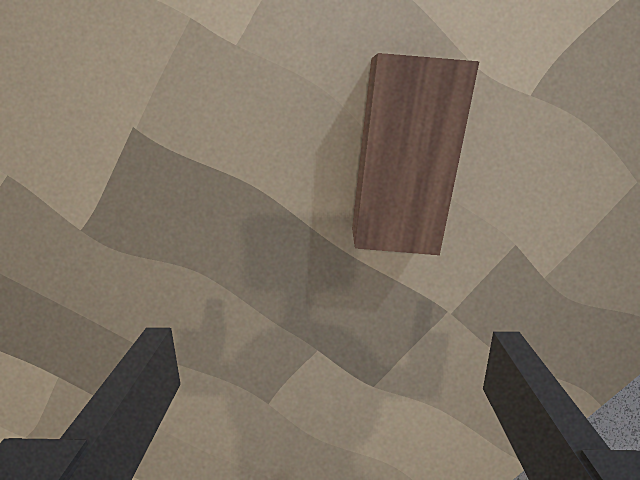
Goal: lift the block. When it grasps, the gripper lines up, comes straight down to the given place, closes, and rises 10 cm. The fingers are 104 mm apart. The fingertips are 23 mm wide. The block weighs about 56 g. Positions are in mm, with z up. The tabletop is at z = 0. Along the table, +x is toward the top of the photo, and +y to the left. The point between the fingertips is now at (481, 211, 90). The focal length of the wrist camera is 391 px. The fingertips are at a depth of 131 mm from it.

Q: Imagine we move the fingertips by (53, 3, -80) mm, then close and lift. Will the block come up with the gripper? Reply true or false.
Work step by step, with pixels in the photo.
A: Open fingertips: (217, 158) and (434, 158)
Their height above the table: 10 mm
Way in: a finger hits the block at (443, 190).
Answer: false
